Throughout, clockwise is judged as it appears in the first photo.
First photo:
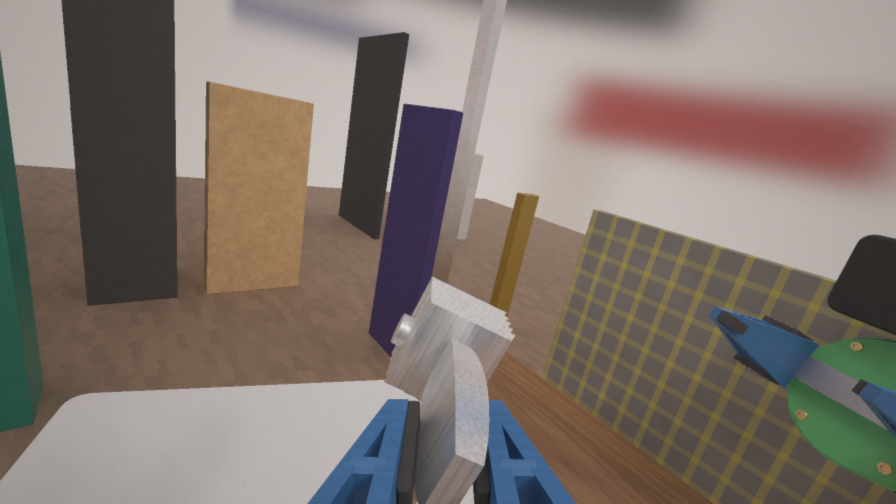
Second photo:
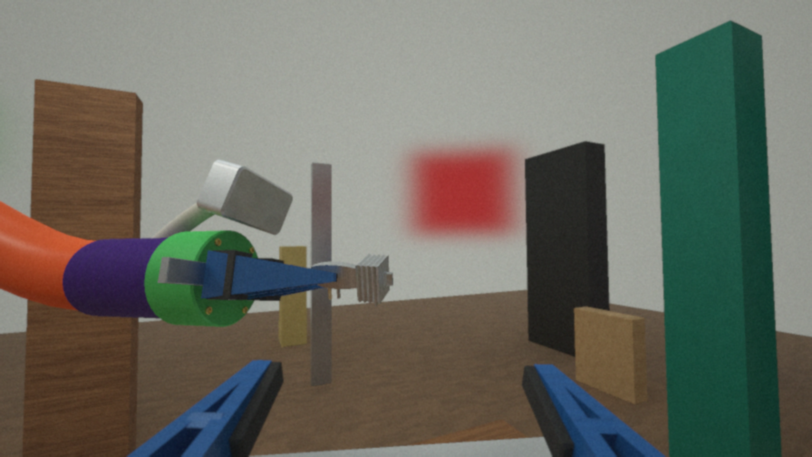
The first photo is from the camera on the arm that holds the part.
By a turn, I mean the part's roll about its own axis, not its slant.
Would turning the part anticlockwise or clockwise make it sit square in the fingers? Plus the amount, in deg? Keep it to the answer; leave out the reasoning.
Anticlockwise, 26 degrees
